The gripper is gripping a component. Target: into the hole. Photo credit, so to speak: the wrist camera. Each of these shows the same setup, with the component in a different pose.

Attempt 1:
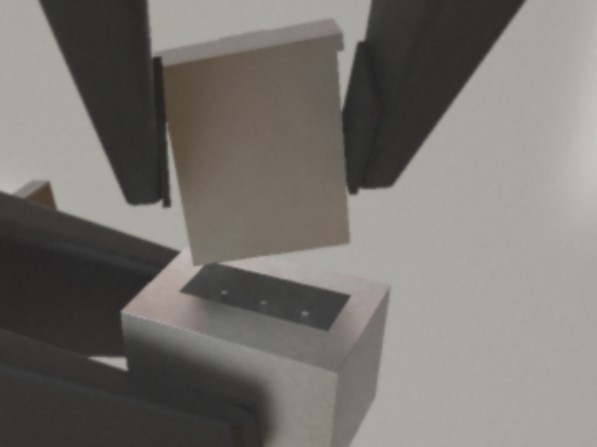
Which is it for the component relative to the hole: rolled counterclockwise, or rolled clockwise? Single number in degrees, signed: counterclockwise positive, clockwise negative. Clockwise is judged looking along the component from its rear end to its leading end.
+27
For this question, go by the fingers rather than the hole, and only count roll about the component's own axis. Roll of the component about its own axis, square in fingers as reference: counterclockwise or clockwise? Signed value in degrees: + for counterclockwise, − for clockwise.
-4
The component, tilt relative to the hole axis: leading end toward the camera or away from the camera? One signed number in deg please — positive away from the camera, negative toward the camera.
-4
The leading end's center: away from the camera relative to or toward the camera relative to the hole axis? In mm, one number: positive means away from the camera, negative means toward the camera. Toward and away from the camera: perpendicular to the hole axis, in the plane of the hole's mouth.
+5.9
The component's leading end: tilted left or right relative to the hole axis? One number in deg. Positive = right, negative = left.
+8
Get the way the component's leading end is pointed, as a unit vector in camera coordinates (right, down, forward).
[0.19, 0.84, 0.51]

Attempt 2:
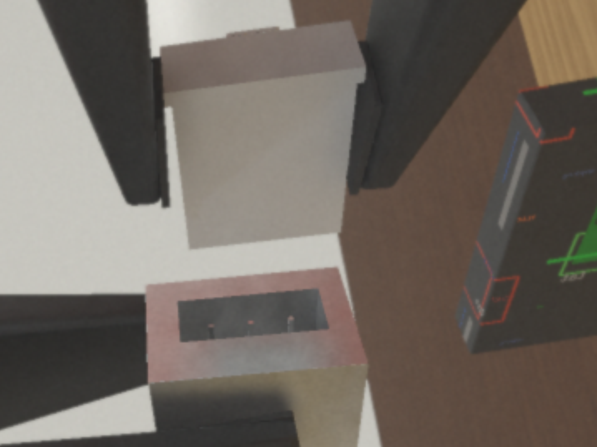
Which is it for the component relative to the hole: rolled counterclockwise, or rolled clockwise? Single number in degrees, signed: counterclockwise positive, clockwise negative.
0
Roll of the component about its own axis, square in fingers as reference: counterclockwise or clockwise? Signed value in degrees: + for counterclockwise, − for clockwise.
+1
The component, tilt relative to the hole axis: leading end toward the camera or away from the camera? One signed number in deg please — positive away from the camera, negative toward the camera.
+10
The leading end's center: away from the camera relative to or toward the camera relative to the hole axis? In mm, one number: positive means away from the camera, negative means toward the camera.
+5.8
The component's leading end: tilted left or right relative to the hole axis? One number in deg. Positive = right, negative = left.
0
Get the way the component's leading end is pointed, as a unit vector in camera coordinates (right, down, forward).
[0.12, 0.58, 0.80]

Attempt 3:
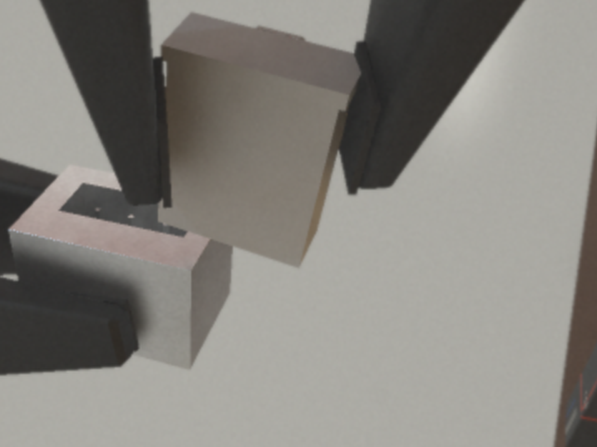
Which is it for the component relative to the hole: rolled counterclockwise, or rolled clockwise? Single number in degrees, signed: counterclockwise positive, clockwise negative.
-3
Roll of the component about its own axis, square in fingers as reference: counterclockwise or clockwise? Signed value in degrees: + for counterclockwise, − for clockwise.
-26
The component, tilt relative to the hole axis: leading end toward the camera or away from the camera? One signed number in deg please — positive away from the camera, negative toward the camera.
+7
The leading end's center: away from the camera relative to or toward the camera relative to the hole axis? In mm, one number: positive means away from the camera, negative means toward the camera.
-13.6
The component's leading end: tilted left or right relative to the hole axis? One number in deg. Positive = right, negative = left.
-4
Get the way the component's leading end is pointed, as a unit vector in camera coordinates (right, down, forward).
[-0.03, 0.66, 0.75]
